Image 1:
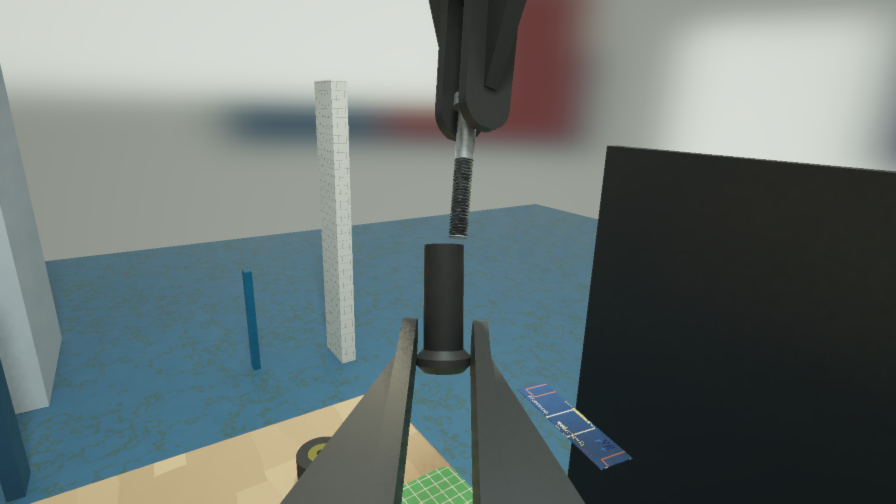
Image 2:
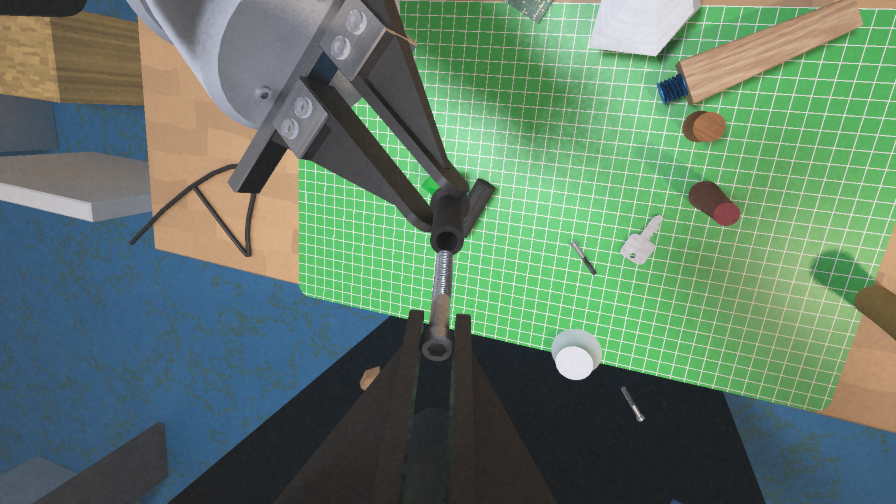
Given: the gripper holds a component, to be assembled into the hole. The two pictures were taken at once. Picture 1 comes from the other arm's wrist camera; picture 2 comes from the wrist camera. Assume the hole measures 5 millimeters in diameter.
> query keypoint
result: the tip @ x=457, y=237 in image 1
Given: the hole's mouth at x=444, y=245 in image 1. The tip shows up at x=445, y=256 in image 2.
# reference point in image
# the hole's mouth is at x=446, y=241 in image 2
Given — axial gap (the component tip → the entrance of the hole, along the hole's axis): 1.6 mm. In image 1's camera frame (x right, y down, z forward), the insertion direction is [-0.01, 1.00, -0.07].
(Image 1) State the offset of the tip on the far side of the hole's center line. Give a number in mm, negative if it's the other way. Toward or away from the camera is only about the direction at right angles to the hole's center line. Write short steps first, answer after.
Image 1: tip at x=457, y=237, hole at x=444, y=245
Image 2: tip at x=445, y=256, hole at x=446, y=241
Let g be the gap along the axis, d the offset away from image 1's camera, and s the offset to the right in image 1
s ≈ 2.7 mm
In image 1 it looks 1.5 mm out along the axis: 1.0 g - 0.09 d = 1.5
In image 2 it looks -0.1 mm across the axis (right is positive): 0.82 d - 0.57 s = -0.1
Solving: g = 1.7 mm, d = 1.8 mm
Final answer: 1.8
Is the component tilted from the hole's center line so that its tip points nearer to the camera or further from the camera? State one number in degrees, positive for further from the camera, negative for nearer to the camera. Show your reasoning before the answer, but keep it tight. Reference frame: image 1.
Tip at x=457, y=237
20 mm back along its center line: x=465, y=142
If it were straight, that would be at x=458, y=140
The difference has a component of 1.5 px further from the camera
At about 1.48 px/mm, that's 1.5 / 1.48 = 1.0 mm
Its rear end leans asin(1.0 / 20) = 3° that way, so its tip points nearer to the camera
Final answer: -3
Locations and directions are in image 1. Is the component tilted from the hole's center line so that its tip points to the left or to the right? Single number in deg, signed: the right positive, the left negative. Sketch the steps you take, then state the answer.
Tip at x=457, y=237
20 mm back along its center line: x=465, y=142
If it were straight, that would be at x=458, y=140
The difference has a component of 7.3 px to the right
At about 4.89 px/mm, that's 7.3 / 4.89 = 1.5 mm
Its rear end leans asin(1.5 / 20) = 4° that way, so its tip points to the left
Final answer: -4
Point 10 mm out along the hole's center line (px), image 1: x=444, y=194
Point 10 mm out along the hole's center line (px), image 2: x=445, y=262
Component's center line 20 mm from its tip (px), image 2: x=440, y=312
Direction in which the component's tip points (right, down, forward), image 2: [0.04, -0.54, 0.84]
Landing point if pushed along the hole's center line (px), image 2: x=445, y=253
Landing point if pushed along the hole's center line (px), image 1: x=457, y=246
